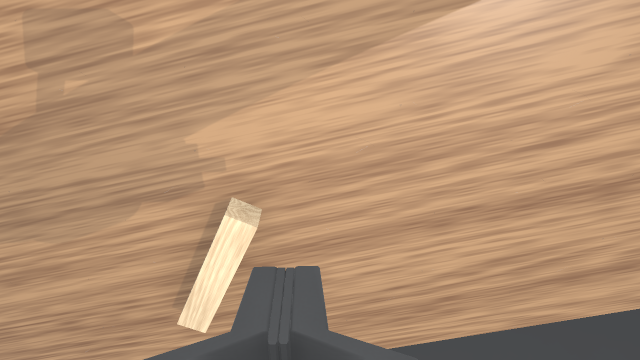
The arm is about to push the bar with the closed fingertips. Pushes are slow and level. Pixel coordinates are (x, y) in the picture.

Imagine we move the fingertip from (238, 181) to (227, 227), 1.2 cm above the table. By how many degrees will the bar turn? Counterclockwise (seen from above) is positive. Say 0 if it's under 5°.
0
